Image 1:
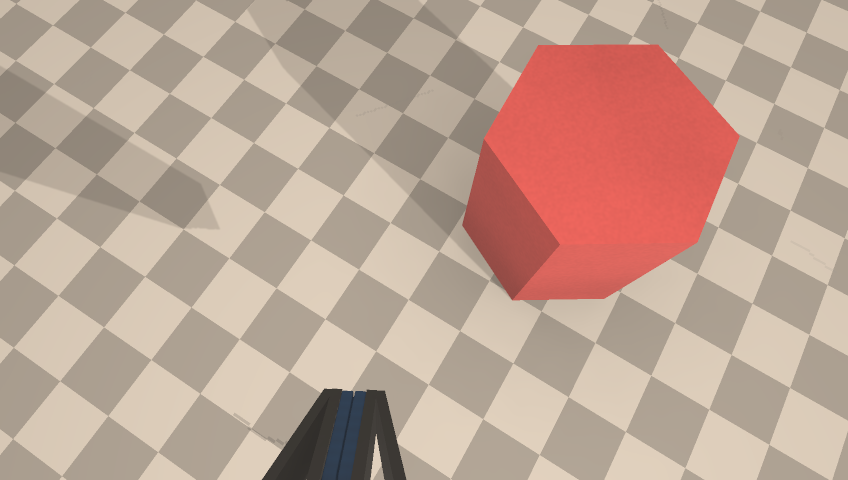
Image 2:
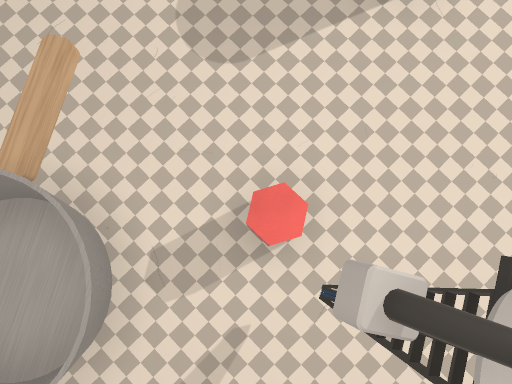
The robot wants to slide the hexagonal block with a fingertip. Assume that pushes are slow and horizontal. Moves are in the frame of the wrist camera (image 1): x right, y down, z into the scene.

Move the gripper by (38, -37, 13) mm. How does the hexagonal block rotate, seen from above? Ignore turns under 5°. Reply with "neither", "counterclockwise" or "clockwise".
neither

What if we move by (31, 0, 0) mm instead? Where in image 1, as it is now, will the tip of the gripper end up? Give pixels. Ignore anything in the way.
(538, 407)

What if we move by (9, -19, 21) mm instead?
(413, 281)

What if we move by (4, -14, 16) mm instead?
(385, 312)
